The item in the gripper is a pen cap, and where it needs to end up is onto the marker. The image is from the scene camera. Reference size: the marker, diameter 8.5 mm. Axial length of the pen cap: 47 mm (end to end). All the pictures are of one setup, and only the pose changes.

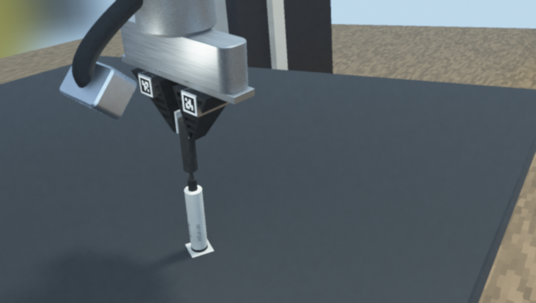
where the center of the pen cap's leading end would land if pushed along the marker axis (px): (191, 172)

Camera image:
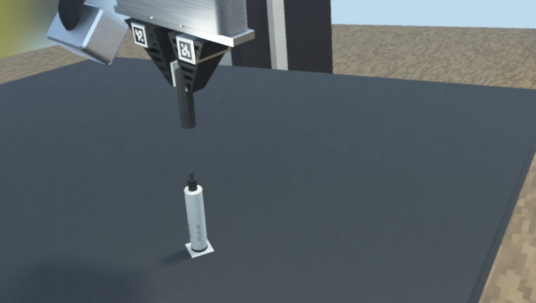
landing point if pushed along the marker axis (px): (193, 172)

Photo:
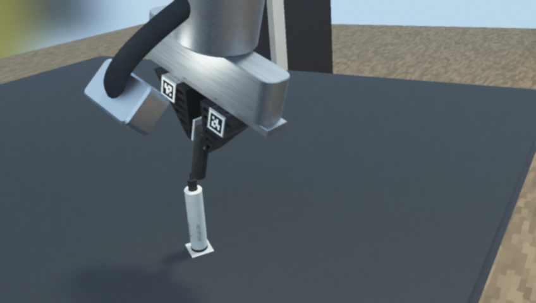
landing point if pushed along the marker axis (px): (198, 178)

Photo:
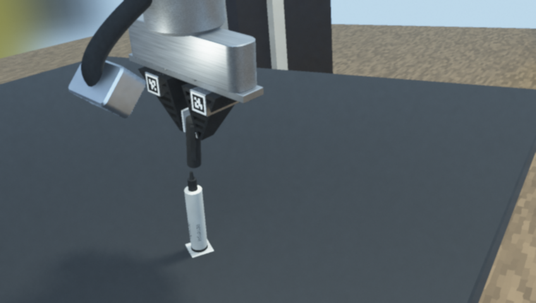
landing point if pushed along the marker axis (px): (194, 167)

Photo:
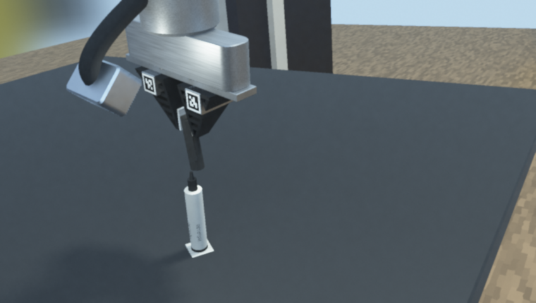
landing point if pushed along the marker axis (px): (197, 168)

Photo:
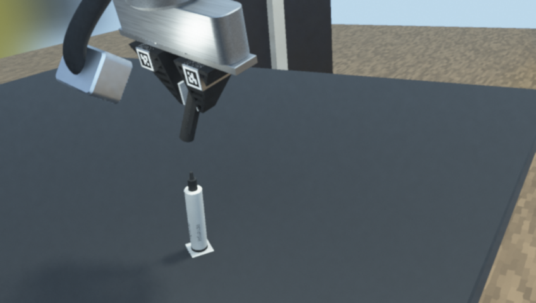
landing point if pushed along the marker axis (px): (190, 170)

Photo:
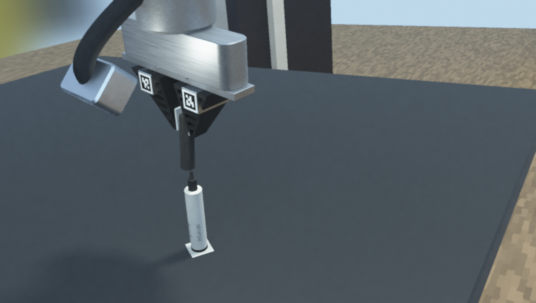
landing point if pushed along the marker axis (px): (188, 171)

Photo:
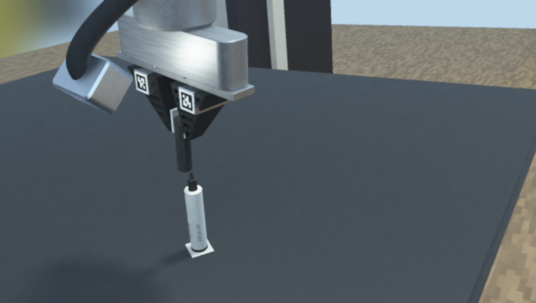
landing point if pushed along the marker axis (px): (186, 177)
